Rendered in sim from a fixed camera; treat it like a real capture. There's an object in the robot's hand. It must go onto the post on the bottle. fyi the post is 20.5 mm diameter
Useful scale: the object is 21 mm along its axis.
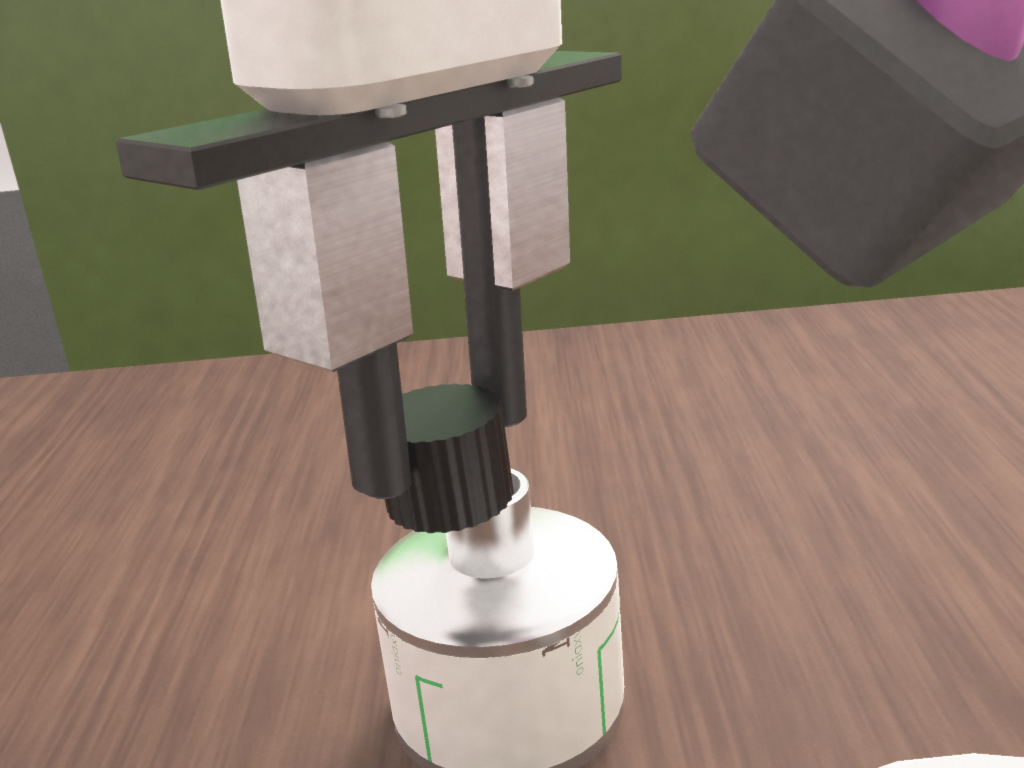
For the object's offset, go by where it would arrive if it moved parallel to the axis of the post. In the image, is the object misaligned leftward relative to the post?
Yes
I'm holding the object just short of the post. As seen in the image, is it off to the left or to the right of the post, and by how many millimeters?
To the left, 7.8 mm
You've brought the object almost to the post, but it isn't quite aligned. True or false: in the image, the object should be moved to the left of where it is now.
False
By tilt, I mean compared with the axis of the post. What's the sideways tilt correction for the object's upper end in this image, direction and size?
Right, 2°
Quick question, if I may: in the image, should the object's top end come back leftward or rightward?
It should come back 2° rightward.
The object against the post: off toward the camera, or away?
toward the camera
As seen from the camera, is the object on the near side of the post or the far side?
near
